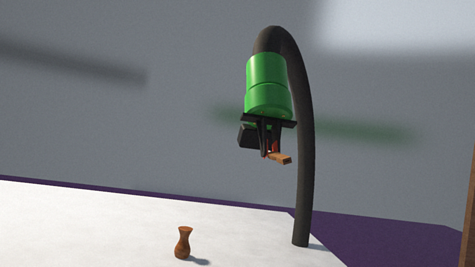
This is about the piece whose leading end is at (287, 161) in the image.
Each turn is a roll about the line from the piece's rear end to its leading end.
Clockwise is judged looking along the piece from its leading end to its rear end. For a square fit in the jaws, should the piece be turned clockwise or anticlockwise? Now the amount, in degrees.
clockwise, 23°
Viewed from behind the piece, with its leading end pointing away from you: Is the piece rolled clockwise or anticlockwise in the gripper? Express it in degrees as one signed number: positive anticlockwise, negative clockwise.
-23
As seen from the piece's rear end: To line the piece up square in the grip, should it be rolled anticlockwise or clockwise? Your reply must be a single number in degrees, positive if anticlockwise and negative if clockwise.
23
